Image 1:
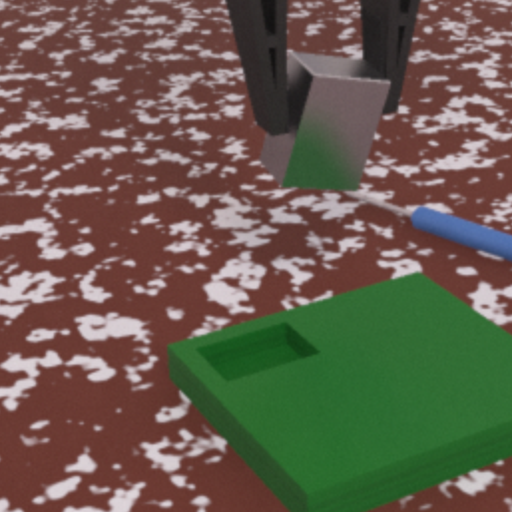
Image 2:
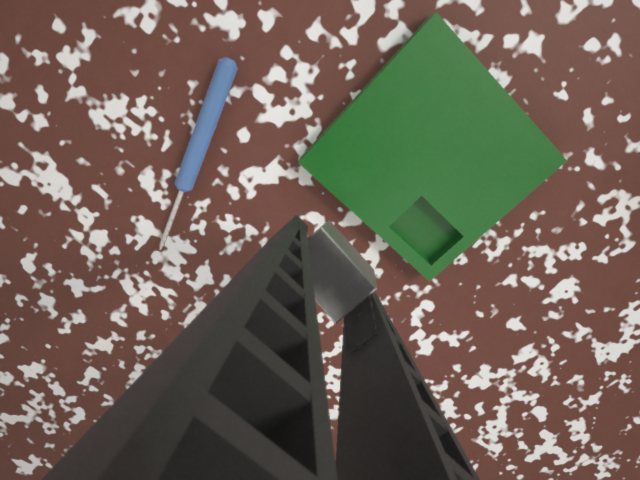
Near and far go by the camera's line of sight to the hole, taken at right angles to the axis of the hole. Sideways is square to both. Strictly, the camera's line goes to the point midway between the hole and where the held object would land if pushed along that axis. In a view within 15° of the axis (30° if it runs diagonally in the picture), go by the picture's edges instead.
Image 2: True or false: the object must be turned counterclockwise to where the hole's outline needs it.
True
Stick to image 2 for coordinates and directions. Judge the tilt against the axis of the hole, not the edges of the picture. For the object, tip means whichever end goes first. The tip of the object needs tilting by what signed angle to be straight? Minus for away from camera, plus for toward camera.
+16.9°
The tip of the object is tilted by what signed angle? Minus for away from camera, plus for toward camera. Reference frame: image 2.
-16.9°
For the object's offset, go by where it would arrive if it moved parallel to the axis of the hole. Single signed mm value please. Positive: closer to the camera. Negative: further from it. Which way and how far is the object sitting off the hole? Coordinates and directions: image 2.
14.5
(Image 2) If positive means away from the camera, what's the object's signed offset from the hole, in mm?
-14.5 mm
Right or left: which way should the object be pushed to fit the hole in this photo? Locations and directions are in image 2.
It should be pushed to the right.
